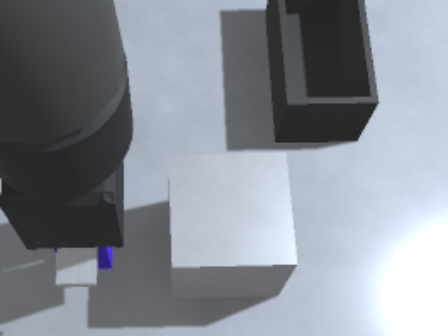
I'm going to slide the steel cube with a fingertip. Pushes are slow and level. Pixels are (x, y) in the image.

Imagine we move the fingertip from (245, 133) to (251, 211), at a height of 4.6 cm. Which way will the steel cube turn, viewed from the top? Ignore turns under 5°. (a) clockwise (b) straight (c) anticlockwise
a
